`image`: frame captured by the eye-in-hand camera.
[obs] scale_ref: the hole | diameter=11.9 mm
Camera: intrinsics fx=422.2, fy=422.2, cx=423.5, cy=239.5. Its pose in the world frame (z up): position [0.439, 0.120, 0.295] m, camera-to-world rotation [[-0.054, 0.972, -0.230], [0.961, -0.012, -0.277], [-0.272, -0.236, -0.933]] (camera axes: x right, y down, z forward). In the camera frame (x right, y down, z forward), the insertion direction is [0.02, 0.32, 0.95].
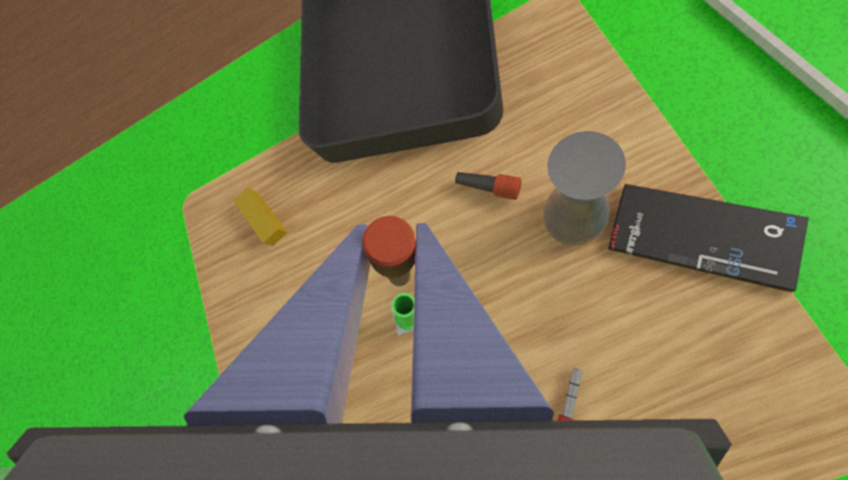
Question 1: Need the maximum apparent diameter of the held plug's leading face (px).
22 px
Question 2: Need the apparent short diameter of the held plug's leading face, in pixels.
21 px
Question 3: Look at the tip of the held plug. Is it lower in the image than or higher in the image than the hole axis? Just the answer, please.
lower
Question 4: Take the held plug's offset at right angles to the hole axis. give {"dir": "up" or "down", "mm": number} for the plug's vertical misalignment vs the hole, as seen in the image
{"dir": "down", "mm": 3.2}
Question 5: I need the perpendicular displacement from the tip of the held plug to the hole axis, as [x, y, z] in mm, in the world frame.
[-3.0, -3.8, 0.7]
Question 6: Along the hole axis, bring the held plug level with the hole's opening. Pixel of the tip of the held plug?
[409, 310]
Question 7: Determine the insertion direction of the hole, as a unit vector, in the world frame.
[0.09, -0.25, -0.96]
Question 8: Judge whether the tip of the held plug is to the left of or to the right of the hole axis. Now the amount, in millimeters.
right, 3.6 mm
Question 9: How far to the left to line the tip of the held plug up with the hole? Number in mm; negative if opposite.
+3.6
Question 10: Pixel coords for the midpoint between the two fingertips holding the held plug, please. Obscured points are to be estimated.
[393, 241]
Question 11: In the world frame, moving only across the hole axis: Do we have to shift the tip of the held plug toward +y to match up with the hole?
no
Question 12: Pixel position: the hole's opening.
[403, 305]
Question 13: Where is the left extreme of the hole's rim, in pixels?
[394, 305]
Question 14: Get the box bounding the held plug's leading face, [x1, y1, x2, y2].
[388, 265, 410, 286]
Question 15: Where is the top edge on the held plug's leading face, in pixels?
[399, 265]
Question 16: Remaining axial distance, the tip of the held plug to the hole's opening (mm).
Unclear from nearly end-on: roughly 75 to 102 mm. A look from the side would settle it.
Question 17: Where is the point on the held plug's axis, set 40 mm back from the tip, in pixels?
[390, 245]
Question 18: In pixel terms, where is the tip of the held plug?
[399, 275]
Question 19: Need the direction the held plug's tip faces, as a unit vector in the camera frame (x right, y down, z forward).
[0.02, 0.32, 0.95]
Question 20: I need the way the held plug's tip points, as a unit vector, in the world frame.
[0.09, -0.25, -0.96]
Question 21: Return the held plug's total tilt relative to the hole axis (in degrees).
0 degrees
